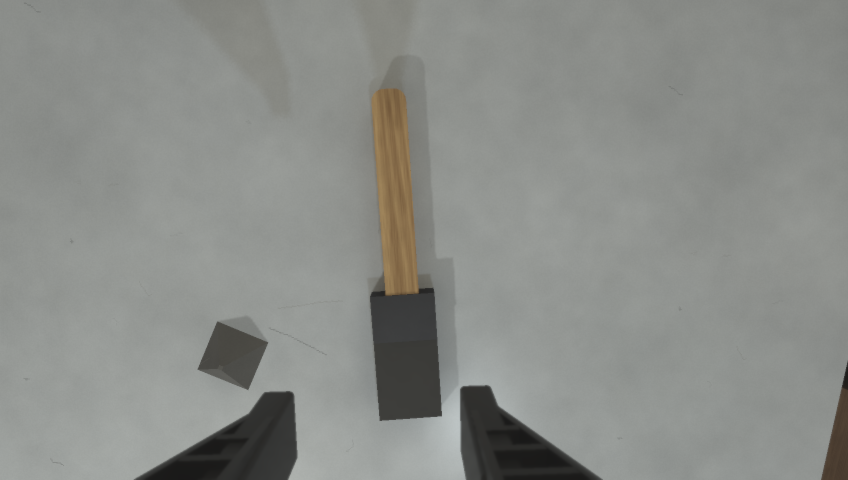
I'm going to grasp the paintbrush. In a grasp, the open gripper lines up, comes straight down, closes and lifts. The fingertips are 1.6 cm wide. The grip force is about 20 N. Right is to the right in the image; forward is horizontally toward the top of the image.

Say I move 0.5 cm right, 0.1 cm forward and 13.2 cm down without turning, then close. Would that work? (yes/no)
no

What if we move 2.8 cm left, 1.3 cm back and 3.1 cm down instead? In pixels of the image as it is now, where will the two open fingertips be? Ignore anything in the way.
[232, 414] and [362, 410]

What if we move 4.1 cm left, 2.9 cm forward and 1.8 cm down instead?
[164, 297] and [312, 293]
